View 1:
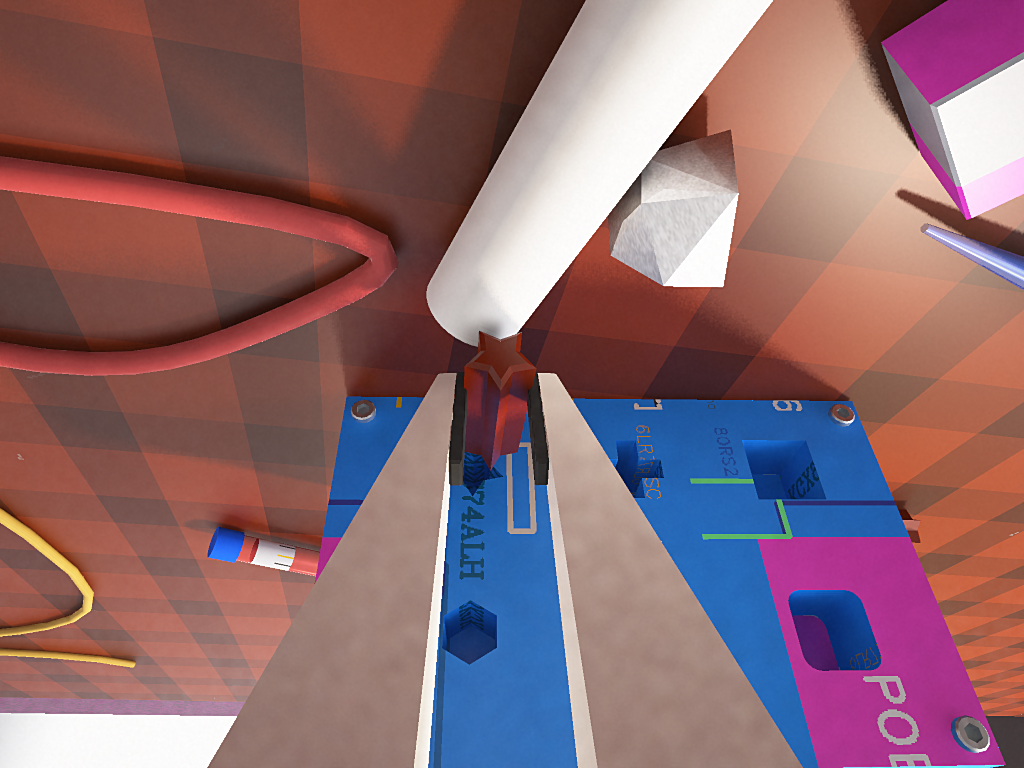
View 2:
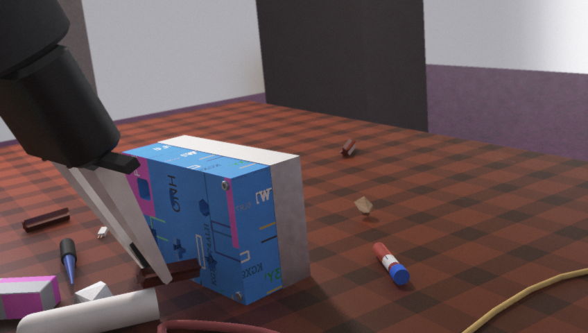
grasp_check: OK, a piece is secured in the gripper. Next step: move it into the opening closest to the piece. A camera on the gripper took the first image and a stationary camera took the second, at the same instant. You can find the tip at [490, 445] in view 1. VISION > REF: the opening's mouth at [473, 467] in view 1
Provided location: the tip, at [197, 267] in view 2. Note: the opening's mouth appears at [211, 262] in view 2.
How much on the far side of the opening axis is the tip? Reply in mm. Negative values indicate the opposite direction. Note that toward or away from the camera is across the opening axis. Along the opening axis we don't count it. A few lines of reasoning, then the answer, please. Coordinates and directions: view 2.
View 2: tip at [197, 267], opening at [211, 262]
View 1: tip at [490, 445], opening at [473, 467]
Let g be the gap along the axis, d the offset away from view 2's camera, and s the offset downward in view 2
s ≈ -0.7 mm
In view 2 it looks 10.1 mm out along the axis: 0.87 g + 0.5 d = 10.1
In view 1 it looks 4.4 mm across the axis (right is positive): 0.91 d - 0.42 s = 4.4
Solving: g = 9.0 mm, d = 4.5 mm
=> +4.5
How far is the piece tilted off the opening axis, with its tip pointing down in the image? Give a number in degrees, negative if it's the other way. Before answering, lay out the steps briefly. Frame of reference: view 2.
Tip at [197, 267]
30 mm back along its center line: [160, 274]
If it were straight, that would be at [161, 282]
The difference has a component of 7.3 px up in the image
At about 1.48 px/mm, that's 7.3 / 1.48 = 4.9 mm
Its rear end leans asin(4.9 / 30) = 9° that way, so its tip points down in the image
=> +9
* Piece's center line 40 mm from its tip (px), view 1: [499, 368]
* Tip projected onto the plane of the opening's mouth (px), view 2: [208, 262]
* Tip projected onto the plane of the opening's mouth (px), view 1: [489, 463]
